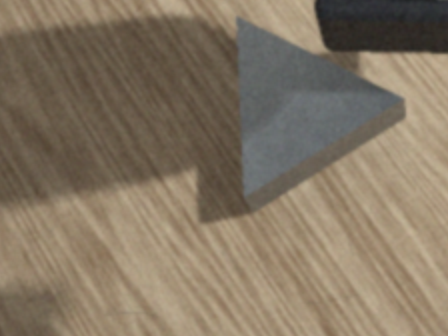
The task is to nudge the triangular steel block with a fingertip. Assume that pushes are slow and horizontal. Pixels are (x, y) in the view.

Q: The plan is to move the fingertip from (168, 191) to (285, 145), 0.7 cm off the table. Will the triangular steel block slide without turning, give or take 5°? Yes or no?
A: No
